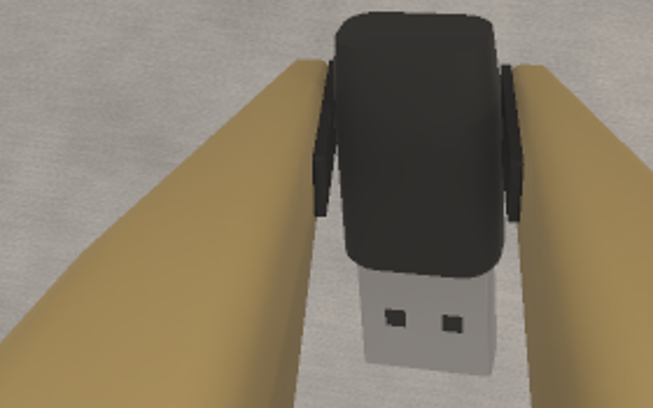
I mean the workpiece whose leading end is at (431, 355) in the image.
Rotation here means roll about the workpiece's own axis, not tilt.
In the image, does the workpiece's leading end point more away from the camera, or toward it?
away
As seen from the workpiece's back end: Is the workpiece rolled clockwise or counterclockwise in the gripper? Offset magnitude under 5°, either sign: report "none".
clockwise
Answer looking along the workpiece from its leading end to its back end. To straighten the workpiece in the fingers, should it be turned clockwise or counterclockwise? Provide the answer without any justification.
clockwise
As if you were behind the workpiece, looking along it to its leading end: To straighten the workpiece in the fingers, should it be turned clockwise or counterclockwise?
counterclockwise
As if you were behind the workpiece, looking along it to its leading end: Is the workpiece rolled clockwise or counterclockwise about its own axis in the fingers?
clockwise
